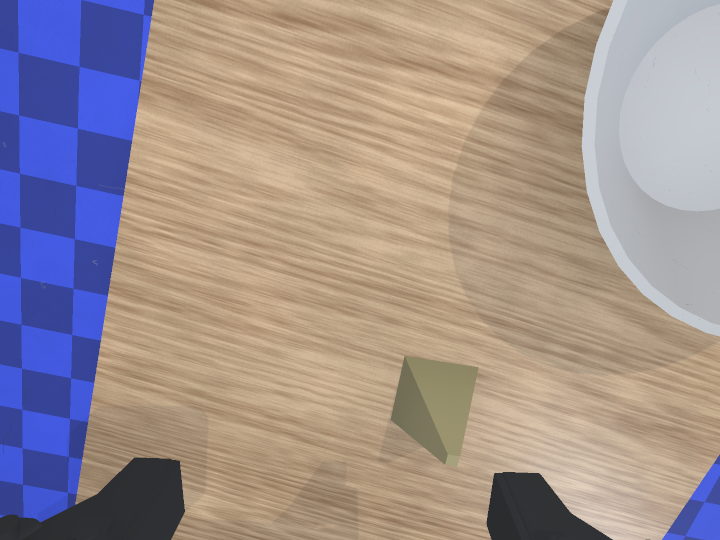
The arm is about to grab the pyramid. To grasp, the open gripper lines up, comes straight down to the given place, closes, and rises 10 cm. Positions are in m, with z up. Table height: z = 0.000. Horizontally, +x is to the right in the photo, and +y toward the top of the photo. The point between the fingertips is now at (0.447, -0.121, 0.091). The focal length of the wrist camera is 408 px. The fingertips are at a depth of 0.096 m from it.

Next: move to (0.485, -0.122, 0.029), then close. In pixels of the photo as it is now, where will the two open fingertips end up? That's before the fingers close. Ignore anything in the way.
(350, 359) and (539, 367)

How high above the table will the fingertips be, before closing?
0.029 m

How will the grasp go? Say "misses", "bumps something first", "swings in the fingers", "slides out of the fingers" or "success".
misses

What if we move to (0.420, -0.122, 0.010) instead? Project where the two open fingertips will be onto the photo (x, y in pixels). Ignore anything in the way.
(202, 339) and (370, 345)

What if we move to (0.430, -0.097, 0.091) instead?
(90, 394) and (418, 407)
